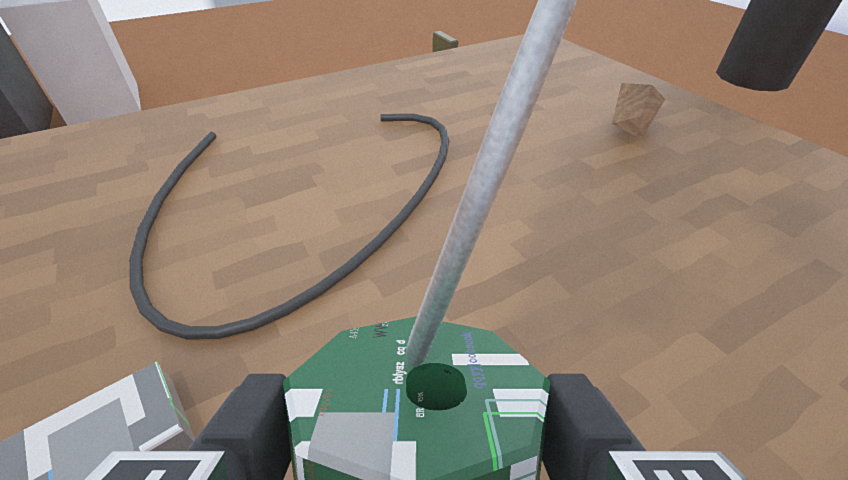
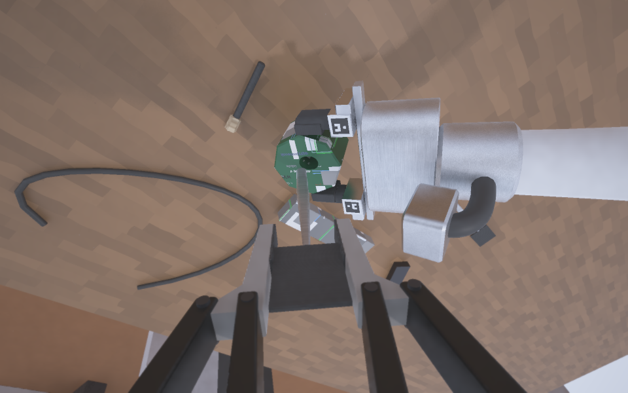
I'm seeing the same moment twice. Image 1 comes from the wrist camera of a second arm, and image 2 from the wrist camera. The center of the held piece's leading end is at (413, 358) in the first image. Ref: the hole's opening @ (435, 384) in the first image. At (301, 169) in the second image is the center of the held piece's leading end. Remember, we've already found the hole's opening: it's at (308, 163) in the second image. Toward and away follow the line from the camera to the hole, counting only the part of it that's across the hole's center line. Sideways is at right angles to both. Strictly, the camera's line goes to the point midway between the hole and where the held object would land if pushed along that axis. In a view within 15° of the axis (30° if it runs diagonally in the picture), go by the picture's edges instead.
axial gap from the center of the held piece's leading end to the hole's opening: 2 mm
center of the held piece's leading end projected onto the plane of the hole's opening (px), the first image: (413, 365)
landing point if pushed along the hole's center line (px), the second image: (301, 168)
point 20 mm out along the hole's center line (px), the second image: (302, 178)
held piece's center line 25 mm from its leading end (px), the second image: (301, 180)
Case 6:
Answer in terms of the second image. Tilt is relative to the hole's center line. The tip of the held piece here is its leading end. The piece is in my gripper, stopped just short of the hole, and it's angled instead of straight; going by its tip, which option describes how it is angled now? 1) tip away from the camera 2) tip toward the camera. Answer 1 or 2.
1
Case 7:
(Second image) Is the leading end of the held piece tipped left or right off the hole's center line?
left
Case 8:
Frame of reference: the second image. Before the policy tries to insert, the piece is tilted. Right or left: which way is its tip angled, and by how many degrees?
Left, 9 degrees
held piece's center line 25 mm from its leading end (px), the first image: (445, 278)
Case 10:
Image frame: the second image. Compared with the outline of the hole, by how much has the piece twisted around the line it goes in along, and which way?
Clockwise, 7°.
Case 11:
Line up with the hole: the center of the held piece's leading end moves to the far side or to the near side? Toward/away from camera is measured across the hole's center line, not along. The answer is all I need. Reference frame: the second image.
near side
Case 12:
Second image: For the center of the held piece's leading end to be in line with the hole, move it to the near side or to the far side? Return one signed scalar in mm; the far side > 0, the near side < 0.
-8
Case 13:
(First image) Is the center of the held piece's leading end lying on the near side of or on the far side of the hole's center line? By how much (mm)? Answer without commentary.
7 mm to the far side
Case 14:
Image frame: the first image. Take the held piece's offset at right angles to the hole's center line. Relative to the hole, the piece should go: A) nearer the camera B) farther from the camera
A
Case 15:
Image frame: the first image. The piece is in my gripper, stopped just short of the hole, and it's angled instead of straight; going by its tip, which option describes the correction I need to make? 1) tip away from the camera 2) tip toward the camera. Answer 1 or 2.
2
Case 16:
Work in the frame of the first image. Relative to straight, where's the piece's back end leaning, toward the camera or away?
It's leaning toward the camera.
